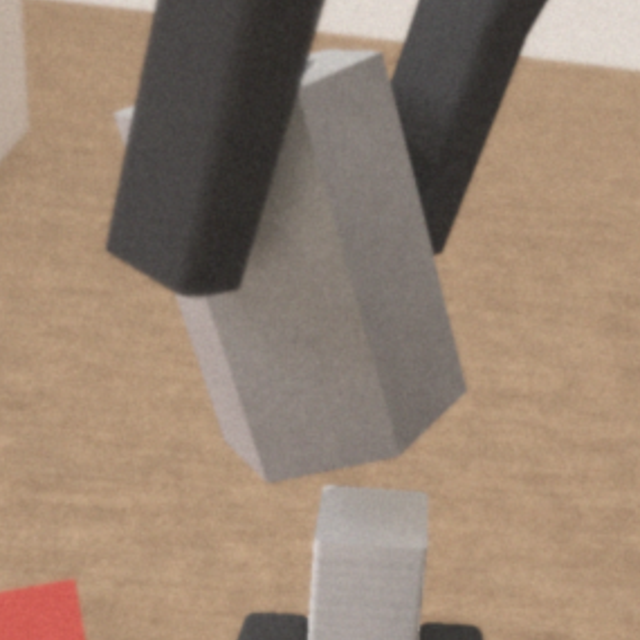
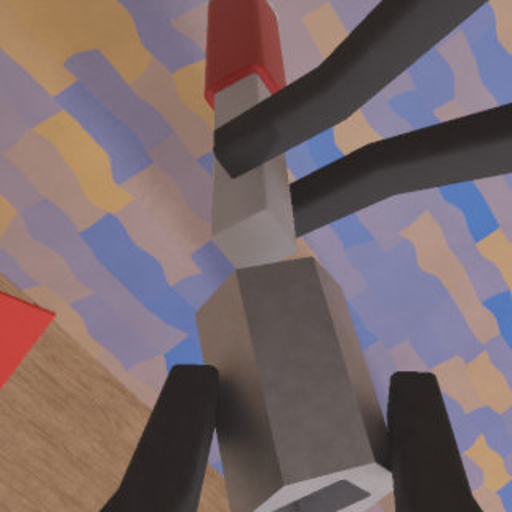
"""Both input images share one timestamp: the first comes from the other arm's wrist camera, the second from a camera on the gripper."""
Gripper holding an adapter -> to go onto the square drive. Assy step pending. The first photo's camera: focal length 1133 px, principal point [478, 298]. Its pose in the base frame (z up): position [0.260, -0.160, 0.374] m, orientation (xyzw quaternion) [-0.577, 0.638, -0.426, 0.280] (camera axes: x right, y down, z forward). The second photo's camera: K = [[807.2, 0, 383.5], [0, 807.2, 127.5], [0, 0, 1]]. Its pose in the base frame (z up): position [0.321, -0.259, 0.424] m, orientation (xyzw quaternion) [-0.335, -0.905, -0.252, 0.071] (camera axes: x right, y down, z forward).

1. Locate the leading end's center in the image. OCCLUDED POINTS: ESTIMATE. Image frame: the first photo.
[346, 418]

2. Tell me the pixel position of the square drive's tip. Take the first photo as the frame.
[373, 515]

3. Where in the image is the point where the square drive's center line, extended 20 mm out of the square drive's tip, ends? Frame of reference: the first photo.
[386, 357]

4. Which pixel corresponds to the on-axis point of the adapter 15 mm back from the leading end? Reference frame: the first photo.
[309, 295]

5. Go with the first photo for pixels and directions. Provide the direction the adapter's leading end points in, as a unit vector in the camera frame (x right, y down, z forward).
[0.22, 0.91, 0.34]

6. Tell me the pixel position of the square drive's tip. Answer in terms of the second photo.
[255, 244]

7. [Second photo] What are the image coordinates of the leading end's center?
[270, 298]

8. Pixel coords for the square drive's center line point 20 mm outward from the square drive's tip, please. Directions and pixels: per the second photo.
[258, 315]

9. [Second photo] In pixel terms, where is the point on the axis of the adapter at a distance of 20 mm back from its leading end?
[294, 396]

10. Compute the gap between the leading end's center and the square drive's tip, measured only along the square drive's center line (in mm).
12

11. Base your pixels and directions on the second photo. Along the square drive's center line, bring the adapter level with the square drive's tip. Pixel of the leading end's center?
[267, 256]

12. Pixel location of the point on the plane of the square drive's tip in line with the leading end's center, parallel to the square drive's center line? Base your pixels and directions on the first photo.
[339, 515]

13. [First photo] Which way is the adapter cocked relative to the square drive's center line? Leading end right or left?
Right

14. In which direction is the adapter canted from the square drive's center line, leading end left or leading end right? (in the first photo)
Right

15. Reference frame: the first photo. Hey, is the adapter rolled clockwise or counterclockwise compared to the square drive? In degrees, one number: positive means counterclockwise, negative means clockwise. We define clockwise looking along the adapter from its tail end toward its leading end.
-2

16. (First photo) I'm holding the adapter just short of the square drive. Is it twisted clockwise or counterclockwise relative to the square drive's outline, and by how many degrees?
Clockwise, 2 degrees.

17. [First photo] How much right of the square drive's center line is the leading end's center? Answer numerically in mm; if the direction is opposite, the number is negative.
-4
